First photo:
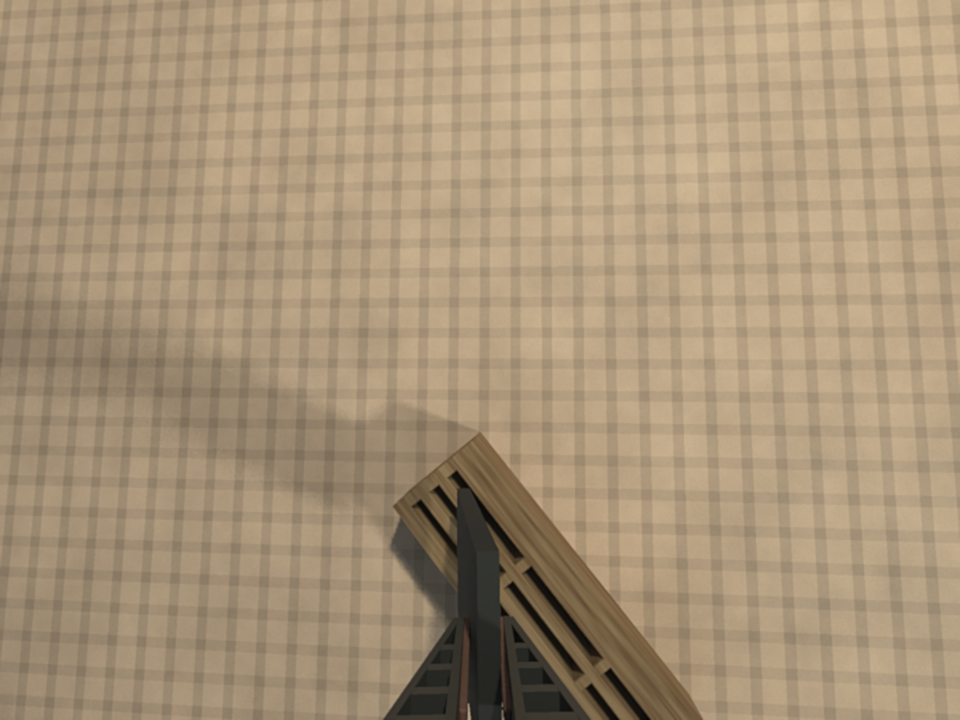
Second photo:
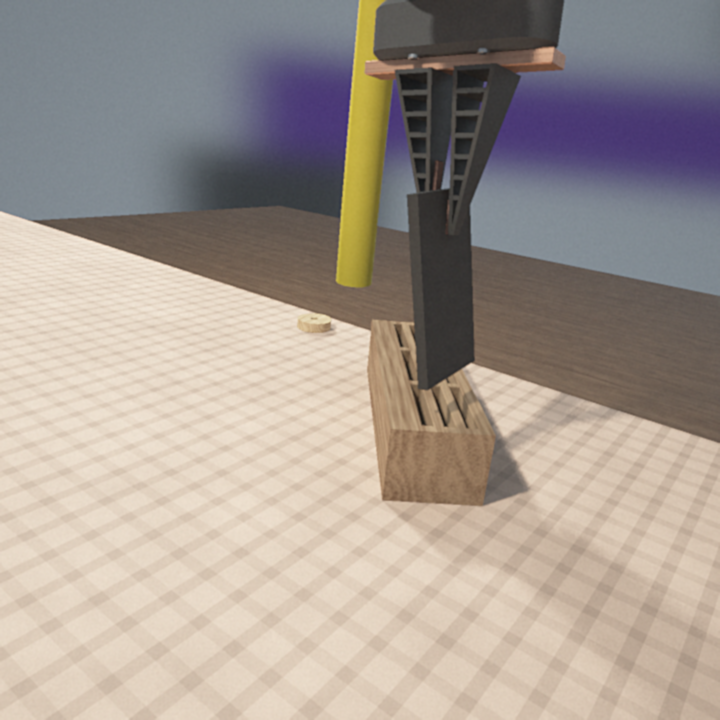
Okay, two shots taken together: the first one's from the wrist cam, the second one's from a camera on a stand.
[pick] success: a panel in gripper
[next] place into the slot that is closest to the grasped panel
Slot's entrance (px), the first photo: (466, 532)
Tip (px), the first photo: (463, 548)
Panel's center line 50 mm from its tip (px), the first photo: (473, 594)
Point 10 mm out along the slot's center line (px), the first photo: (464, 539)
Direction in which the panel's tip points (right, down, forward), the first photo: [-0.10, 0.13, 0.99]
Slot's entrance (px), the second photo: (442, 404)
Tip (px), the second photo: (447, 374)
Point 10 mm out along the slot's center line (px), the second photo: (444, 387)
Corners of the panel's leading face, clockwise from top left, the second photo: (417, 389), (465, 360), (474, 361), (427, 390)
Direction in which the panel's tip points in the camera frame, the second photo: [0.08, 0.95, 0.29]
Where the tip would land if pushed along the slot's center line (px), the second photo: (443, 403)
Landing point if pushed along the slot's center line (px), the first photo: (467, 536)
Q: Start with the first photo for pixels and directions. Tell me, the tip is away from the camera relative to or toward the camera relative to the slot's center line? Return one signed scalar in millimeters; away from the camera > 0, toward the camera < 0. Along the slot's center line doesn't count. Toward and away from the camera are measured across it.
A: 1.6
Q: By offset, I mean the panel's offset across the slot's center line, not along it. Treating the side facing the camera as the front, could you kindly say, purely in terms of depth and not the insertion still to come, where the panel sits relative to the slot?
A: Behind it
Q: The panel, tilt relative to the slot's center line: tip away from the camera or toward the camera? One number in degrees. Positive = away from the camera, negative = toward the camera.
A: 6
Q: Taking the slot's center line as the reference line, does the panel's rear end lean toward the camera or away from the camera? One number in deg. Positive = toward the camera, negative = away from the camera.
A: 6
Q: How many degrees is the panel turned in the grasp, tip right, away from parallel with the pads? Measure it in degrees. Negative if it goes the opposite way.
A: -6
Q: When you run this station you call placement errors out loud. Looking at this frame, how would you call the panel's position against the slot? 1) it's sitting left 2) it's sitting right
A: 2
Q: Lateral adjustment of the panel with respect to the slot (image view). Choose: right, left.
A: Left
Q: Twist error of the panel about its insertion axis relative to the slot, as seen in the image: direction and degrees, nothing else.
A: clockwise 38°
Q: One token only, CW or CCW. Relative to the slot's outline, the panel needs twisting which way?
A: CCW
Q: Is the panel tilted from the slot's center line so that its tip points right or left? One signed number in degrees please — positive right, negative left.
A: -9
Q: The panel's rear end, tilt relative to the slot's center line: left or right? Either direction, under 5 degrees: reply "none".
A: Right
